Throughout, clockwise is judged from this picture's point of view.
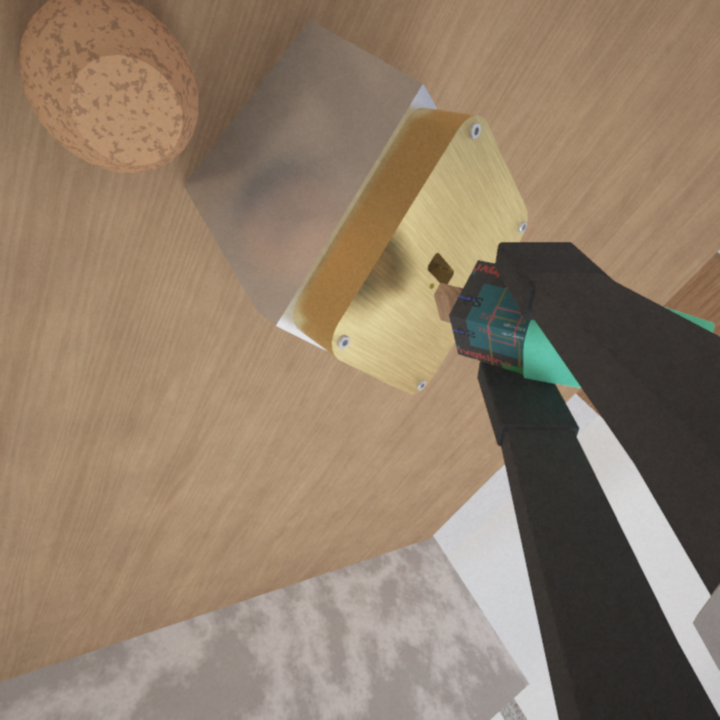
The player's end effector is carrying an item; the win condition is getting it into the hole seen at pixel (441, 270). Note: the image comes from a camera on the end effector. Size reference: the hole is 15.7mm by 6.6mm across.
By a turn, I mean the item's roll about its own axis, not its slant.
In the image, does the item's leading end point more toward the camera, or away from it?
Away
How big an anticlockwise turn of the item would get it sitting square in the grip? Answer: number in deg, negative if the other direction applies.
-31.0
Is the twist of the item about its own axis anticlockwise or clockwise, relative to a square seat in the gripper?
Anticlockwise
